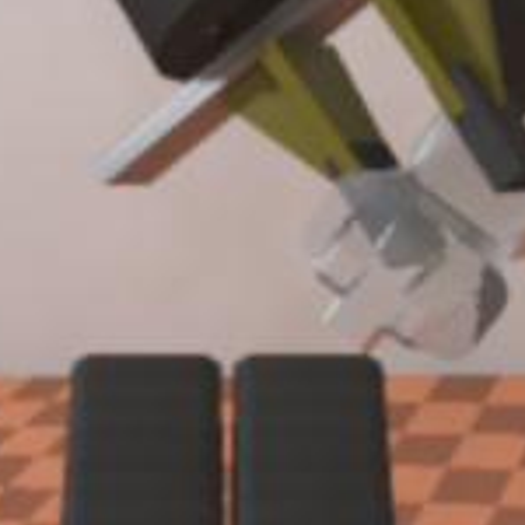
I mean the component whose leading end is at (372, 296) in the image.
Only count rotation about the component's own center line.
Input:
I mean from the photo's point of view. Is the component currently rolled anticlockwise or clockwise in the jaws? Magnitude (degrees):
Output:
16.8° anticlockwise
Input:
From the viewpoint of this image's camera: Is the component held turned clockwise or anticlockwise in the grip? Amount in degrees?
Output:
16.8° anticlockwise
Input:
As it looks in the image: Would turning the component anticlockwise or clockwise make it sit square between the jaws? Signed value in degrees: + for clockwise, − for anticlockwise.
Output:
+16.8
